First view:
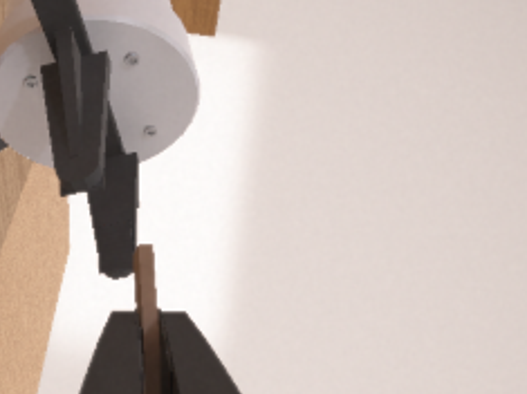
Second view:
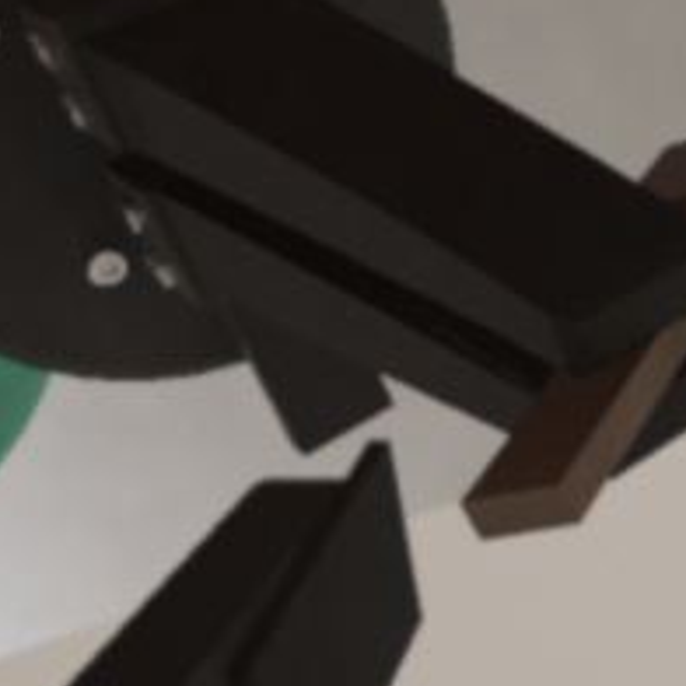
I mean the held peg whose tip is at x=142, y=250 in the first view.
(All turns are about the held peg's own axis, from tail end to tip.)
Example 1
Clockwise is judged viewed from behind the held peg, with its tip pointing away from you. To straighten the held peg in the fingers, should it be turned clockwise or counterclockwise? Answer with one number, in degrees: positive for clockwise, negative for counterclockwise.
-8
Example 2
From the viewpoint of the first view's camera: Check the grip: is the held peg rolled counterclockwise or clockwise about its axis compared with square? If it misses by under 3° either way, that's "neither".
Clockwise
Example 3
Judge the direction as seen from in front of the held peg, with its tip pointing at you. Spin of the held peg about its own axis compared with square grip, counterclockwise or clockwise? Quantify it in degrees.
Counterclockwise, 8°
